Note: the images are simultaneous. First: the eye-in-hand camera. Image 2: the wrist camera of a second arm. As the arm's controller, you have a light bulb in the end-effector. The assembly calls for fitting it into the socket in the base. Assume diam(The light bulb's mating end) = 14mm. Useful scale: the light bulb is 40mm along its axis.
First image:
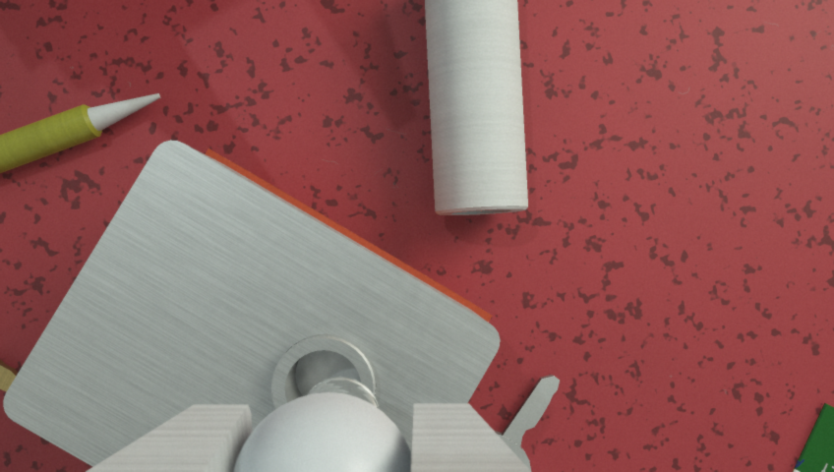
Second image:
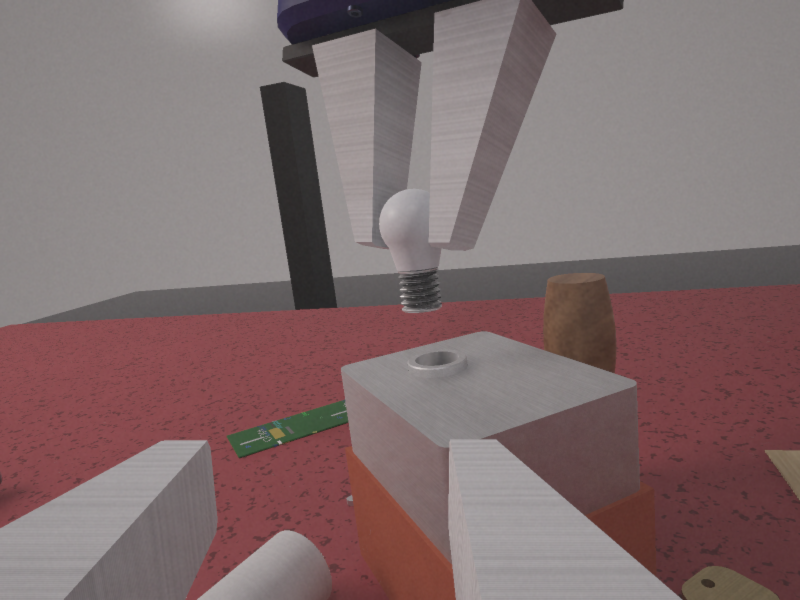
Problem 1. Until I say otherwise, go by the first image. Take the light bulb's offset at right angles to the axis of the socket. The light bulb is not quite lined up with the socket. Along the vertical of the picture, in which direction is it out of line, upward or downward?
Downward
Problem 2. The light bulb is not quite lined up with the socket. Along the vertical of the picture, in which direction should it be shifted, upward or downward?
Upward
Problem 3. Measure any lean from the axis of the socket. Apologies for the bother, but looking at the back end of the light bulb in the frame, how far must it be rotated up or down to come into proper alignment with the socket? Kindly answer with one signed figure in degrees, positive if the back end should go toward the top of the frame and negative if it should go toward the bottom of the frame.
+3°
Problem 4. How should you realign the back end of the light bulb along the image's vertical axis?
Tilt it up
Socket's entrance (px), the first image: [323, 388]
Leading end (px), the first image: [340, 416]
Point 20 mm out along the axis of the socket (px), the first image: [310, 414]
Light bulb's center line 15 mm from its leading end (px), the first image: [333, 447]
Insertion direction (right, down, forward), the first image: [-0.04, 0.02, 1.00]
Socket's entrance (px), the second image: [436, 358]
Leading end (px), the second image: [422, 309]
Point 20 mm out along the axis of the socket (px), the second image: [430, 300]
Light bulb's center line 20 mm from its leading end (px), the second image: [416, 250]
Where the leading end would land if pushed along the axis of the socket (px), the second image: [427, 356]
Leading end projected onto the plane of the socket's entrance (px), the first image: [347, 394]
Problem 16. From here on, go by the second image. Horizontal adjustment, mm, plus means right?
3.1 mm
